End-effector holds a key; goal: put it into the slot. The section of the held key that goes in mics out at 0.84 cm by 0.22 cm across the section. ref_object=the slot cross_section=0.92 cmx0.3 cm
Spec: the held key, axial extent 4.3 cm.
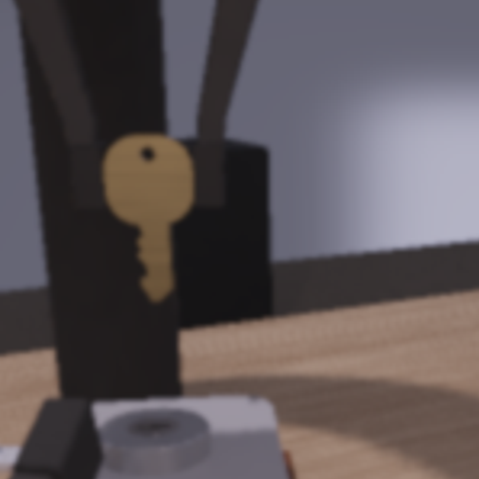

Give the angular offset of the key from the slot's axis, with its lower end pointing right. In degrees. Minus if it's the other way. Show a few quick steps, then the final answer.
Lower end at [156, 298]
30 mm back along its center line: [149, 186]
If it were straight, that would be at [148, 186]
The difference has a component of 0.9 px right
At about 3.93 px/mm, that's 0.9 / 3.93 = 0.2 mm
Its top leans asin(0.2 / 30) = 0° that way
Final answer: 0
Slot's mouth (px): [153, 426]
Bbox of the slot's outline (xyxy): [136, 423, 170, 429]
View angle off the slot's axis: 68°
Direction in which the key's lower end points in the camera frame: [0.00, 0.94, 0.33]
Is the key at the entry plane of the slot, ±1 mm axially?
No
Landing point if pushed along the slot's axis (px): [165, 423]
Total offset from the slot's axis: 4.0 mm
